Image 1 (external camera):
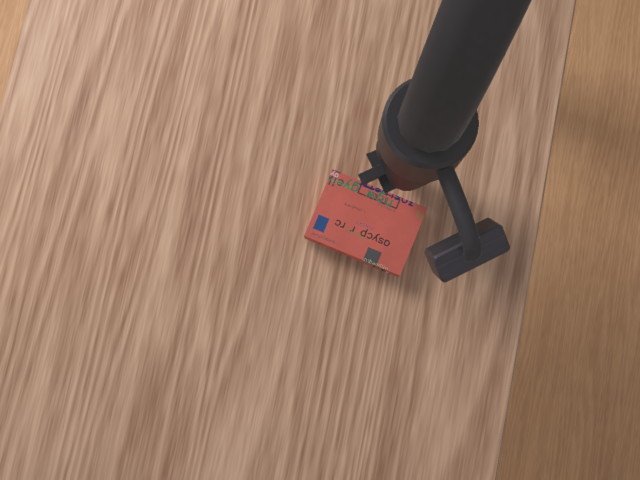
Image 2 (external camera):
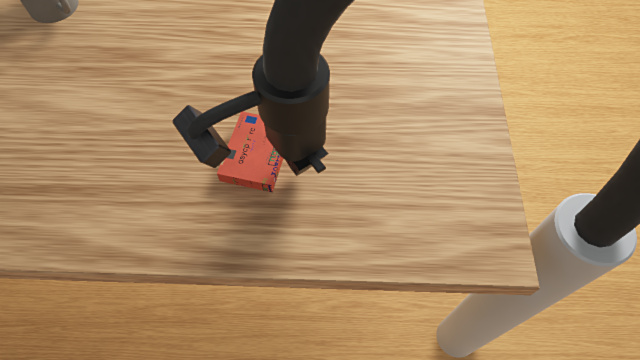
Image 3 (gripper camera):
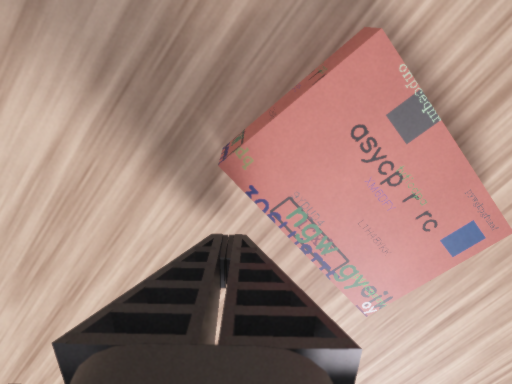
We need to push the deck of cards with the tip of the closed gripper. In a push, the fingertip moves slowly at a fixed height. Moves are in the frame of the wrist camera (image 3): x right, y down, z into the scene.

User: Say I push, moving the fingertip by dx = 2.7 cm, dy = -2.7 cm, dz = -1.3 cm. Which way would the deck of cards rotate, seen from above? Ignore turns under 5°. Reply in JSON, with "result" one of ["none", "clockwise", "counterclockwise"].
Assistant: {"result": "clockwise"}
